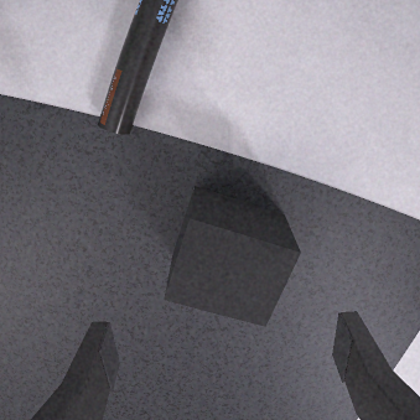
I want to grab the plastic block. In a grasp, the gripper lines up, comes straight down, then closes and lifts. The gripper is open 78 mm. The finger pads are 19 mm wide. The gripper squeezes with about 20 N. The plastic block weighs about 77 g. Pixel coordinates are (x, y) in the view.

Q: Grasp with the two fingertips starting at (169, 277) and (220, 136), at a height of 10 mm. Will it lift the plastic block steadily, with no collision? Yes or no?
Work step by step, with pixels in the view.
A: Way in: clear.
The fingers overlap it by 34 mm from their tips.
Width at the pads: 41 mm
Once gripped, the pads press on it head-on.
Weight: about 77 g
Center of mass: (228, 254), 21 mm horizontally from the middle of where it's gripped
The pads can hold that.
Answer: Yes
